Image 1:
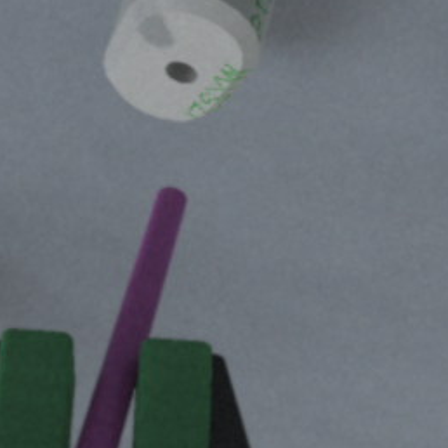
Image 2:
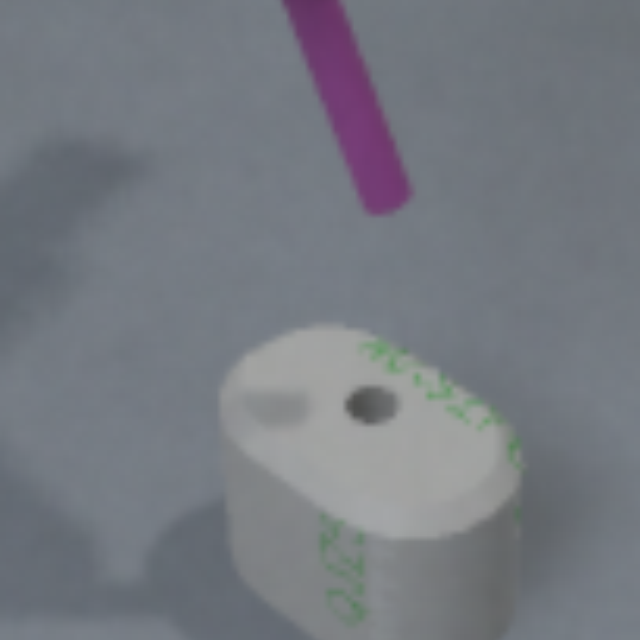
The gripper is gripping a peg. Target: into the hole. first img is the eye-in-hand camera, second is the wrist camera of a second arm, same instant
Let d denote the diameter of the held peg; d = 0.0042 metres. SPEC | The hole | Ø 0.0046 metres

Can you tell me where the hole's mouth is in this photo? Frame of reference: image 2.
(372, 405)

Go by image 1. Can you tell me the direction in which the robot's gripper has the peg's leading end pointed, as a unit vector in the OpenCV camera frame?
[0.20, -0.76, 0.62]

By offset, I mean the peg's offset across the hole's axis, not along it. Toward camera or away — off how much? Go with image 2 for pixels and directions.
3.2 mm away from the camera.

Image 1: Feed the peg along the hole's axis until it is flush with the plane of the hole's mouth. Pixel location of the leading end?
(206, 79)

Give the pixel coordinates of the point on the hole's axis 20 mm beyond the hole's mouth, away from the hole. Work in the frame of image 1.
(142, 200)

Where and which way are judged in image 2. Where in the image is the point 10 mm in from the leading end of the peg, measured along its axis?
(346, 90)

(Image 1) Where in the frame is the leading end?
(172, 197)

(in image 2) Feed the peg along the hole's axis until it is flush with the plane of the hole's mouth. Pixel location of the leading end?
(391, 379)

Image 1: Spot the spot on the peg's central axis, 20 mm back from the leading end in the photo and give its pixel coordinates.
(138, 309)

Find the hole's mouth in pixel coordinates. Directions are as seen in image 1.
(181, 72)

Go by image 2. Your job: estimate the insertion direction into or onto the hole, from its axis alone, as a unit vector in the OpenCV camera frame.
[0.00, 0.68, 0.73]

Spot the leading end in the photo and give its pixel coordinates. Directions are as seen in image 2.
(389, 203)

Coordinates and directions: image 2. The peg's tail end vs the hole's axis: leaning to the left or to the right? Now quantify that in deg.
19° left

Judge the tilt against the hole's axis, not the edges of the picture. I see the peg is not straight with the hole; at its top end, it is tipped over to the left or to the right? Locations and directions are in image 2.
It is tipped to the left.

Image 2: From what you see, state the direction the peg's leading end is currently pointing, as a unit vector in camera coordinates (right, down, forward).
[0.33, 0.77, 0.55]

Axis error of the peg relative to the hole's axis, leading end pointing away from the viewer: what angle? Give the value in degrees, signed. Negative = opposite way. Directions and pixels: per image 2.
-12

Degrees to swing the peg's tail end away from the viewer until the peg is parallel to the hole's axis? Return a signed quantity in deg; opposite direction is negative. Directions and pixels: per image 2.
-12

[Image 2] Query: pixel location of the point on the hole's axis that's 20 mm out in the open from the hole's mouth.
(369, 215)
